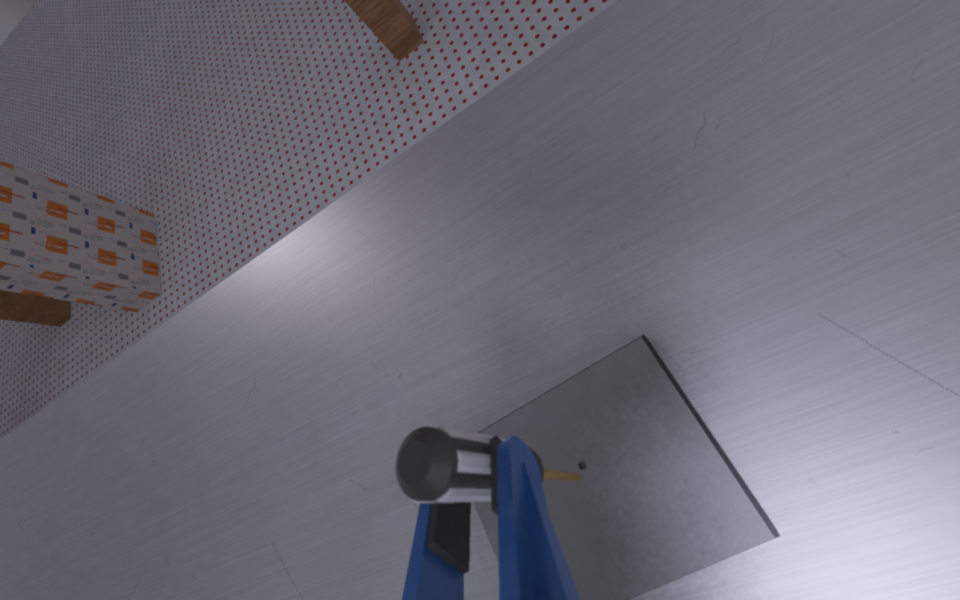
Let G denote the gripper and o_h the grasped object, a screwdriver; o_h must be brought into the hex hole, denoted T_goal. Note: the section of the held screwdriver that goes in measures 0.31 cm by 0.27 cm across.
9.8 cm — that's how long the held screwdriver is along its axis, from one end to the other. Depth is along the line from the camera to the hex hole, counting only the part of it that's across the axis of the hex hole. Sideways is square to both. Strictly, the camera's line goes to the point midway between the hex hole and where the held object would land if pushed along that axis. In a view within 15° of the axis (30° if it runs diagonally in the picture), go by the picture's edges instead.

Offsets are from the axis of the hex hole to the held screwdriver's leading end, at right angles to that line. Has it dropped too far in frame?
Yes
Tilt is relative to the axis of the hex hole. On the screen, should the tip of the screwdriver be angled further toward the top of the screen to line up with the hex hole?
Yes
